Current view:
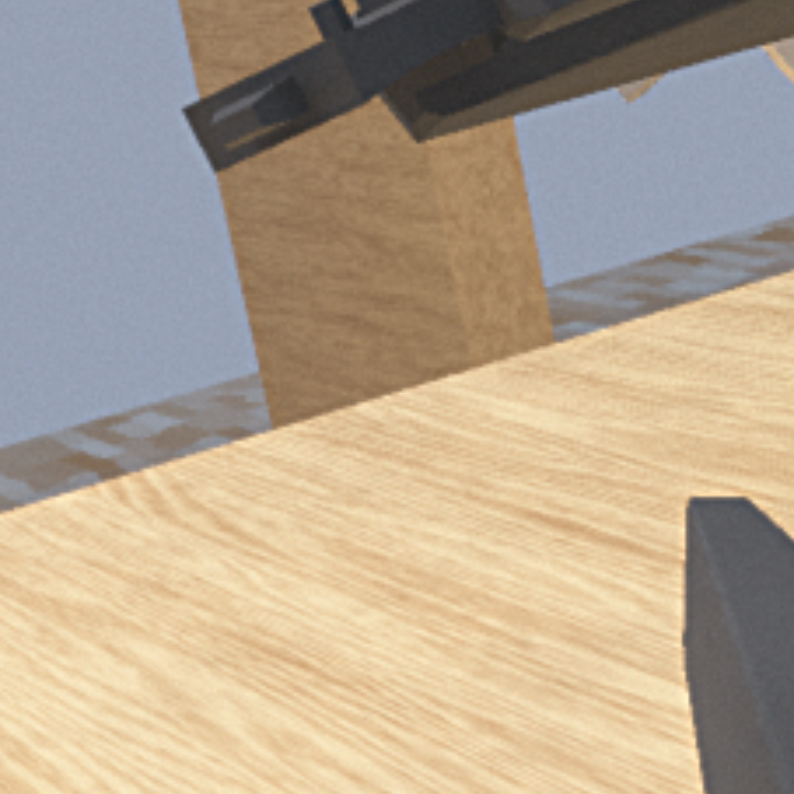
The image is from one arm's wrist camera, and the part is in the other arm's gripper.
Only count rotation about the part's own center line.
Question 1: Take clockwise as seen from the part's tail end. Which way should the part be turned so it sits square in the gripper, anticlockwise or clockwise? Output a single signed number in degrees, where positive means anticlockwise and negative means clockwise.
-16.7
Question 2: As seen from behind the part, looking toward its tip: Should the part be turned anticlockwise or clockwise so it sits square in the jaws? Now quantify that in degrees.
16.7° clockwise
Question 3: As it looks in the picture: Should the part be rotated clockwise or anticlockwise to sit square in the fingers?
Anticlockwise
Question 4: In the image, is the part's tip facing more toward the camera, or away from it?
Toward
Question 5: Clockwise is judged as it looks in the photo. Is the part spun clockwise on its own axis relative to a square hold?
Yes
